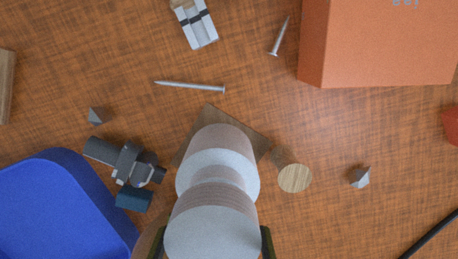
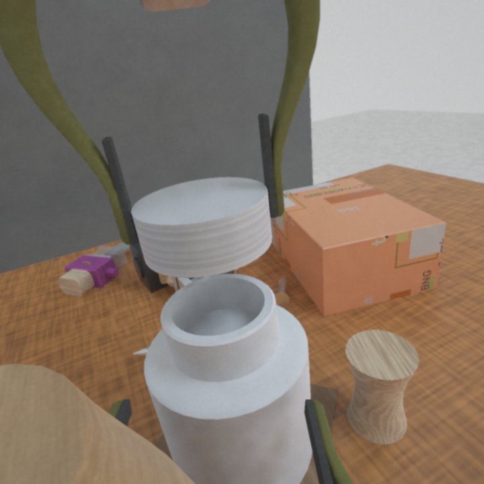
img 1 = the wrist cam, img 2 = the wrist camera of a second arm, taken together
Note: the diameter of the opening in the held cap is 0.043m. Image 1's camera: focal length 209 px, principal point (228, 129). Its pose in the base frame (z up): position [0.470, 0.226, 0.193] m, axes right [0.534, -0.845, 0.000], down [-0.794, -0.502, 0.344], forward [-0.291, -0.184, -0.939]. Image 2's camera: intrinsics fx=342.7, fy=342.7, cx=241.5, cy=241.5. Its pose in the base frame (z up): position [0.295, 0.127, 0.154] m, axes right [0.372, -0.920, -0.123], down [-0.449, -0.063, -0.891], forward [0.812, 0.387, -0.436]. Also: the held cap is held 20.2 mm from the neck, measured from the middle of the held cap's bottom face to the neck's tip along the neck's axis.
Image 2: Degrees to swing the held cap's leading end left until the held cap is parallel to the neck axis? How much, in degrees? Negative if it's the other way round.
0

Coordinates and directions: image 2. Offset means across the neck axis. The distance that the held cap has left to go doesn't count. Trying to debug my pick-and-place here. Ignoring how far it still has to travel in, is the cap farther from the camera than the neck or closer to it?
Farther
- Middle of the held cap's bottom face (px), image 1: (215, 217)
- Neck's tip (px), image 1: (216, 205)
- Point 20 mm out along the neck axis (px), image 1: (214, 229)
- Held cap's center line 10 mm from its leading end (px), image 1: (213, 231)
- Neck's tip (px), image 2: (217, 303)
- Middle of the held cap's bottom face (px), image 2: (208, 243)
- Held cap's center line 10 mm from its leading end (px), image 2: (203, 218)
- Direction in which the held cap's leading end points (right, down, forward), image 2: [0.12, 0.89, 0.44]
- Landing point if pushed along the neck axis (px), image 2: (217, 289)
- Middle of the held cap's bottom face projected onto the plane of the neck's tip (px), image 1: (217, 194)
